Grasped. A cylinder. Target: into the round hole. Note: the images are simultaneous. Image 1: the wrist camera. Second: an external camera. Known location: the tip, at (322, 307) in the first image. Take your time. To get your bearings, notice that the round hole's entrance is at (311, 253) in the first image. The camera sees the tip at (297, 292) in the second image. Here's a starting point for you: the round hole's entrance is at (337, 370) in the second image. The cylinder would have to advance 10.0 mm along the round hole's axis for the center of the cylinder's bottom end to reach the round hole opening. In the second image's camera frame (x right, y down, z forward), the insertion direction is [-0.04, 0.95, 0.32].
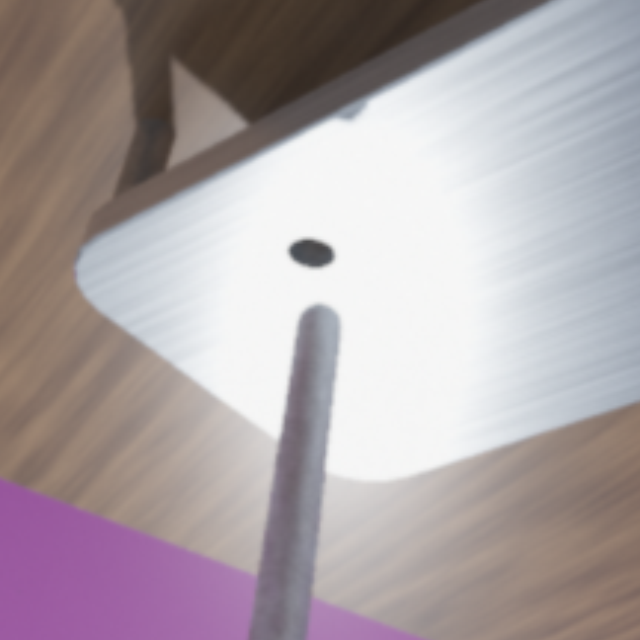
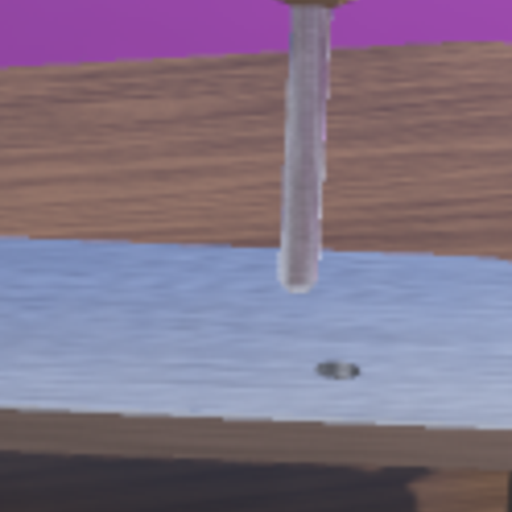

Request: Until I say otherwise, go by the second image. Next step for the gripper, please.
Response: Shift the cylinder 5 mm right and 3 mm to the far side. Then push it straight in.
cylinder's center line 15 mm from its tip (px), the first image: (301, 458)
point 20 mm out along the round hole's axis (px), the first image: (283, 433)
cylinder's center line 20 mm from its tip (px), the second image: (306, 118)
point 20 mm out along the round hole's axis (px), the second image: (347, 201)
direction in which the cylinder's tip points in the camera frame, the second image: [-0.04, 0.95, 0.30]
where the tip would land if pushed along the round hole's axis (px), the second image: (293, 376)
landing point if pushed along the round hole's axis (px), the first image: (334, 223)
